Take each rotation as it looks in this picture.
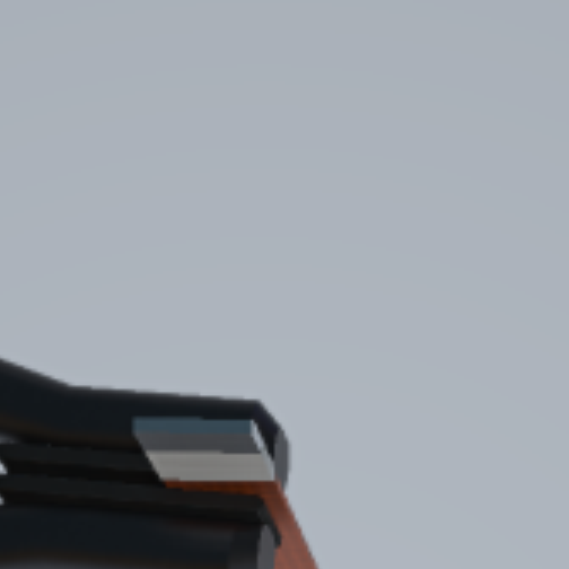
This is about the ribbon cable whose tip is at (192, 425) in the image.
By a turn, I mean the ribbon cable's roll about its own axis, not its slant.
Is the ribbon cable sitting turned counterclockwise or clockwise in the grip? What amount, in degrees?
Counterclockwise, 4.3°
